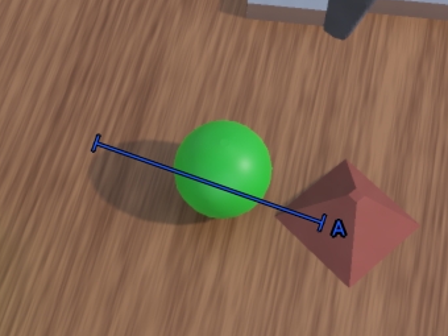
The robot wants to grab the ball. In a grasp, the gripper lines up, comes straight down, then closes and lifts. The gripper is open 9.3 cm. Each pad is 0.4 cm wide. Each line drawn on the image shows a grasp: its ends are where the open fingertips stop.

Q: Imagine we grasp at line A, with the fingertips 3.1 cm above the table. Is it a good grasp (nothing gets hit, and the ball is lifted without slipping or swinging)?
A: No.
